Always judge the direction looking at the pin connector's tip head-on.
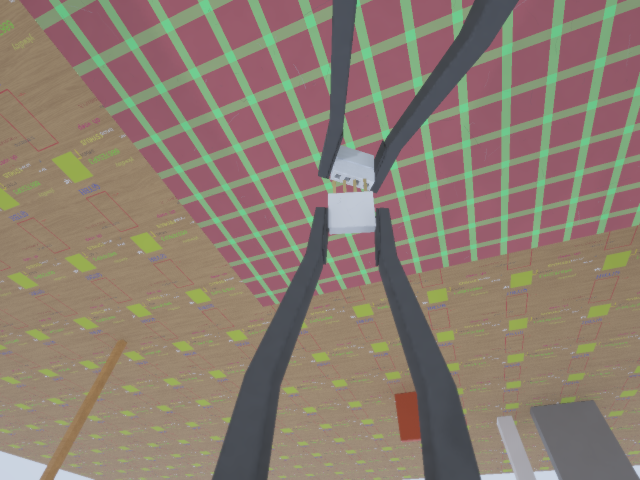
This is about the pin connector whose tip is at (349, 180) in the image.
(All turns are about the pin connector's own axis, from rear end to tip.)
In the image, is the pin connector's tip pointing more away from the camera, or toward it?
Away
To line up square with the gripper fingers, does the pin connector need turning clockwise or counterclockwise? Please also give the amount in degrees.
Counterclockwise, 1°
